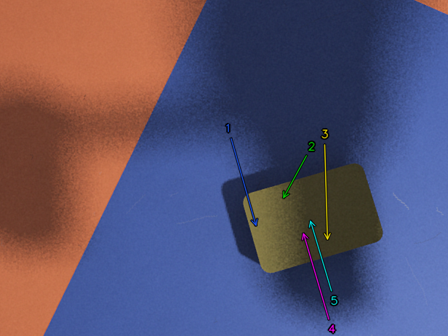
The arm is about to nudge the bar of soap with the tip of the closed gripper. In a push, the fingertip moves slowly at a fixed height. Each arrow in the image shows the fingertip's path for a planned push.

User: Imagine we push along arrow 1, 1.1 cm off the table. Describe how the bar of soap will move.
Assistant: It slides, and turns counterclockwise by about 30° (seen from above).
